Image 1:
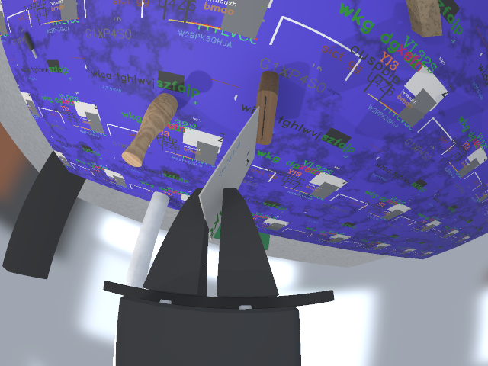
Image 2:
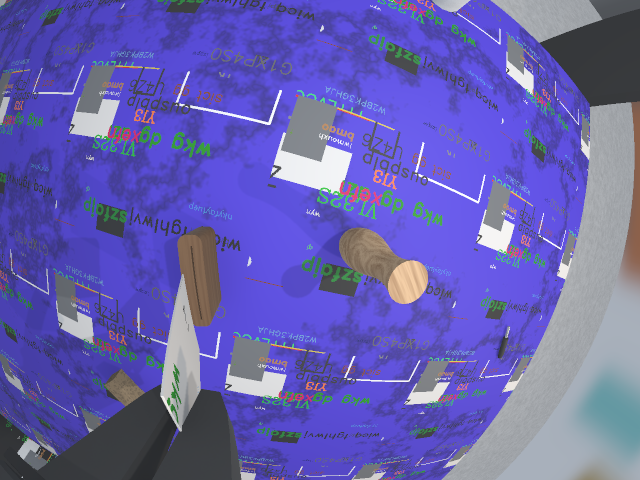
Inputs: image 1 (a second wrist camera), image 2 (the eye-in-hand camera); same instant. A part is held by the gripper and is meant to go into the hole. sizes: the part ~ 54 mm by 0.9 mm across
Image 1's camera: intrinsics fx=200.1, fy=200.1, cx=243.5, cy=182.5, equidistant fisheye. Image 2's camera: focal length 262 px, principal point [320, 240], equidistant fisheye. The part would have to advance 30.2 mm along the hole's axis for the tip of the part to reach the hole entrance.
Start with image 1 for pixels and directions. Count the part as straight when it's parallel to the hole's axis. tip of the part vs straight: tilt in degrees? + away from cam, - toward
+6°
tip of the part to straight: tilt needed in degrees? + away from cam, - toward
-6°
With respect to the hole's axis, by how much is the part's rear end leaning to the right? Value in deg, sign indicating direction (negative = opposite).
-13
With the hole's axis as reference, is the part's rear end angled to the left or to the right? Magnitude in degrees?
left, 13°
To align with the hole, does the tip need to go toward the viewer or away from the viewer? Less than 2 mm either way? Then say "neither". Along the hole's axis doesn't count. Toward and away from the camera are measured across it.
away
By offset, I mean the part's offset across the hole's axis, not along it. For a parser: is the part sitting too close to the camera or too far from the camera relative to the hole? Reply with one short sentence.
It is too close to the camera.
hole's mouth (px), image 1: [263, 119]
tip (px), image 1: [256, 134]
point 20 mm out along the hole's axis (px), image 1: [261, 133]
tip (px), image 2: [190, 315]
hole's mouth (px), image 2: [195, 284]
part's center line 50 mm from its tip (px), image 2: [186, 374]
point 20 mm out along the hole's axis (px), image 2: [187, 295]
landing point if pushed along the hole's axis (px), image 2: [202, 295]
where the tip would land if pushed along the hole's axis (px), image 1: [260, 112]
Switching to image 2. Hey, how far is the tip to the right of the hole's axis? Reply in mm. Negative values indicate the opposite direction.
4.0
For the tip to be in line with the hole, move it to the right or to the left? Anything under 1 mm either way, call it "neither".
left
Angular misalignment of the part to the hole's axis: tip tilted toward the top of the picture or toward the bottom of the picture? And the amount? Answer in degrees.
up, 6°
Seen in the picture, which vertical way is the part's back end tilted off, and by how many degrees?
Down, 6°
